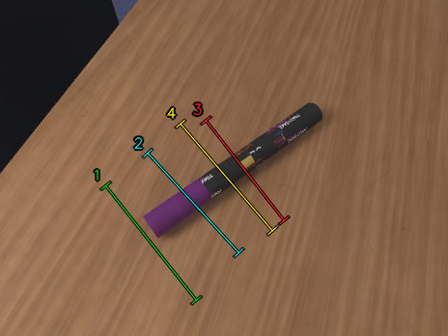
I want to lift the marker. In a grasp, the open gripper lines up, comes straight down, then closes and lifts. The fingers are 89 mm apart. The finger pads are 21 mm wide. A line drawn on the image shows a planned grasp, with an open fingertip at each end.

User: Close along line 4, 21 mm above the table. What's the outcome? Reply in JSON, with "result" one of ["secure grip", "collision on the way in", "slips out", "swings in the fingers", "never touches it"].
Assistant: {"result": "never touches it"}
